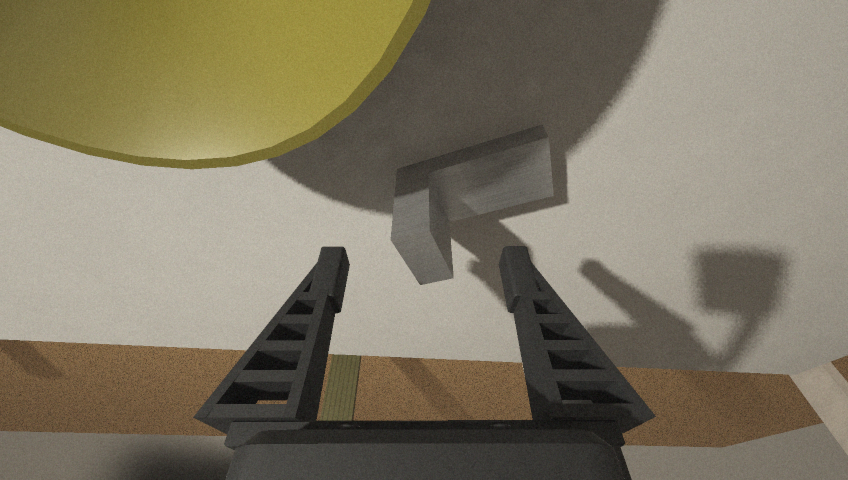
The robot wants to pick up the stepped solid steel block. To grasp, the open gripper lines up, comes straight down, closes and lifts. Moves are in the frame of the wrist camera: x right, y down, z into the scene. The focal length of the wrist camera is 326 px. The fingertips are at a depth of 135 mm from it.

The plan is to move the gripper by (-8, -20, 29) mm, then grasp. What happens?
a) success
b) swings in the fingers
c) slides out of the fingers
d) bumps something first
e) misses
a

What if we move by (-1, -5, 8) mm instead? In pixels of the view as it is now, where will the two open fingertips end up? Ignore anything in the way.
(349, 244) and (493, 244)

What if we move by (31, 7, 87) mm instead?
(423, 260) and (516, 259)

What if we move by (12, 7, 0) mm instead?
(376, 273) and (528, 272)

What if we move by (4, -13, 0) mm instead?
(356, 225) and (509, 224)

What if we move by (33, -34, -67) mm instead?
(430, 109) and (733, 108)

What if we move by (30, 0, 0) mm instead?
(419, 256) and (572, 255)
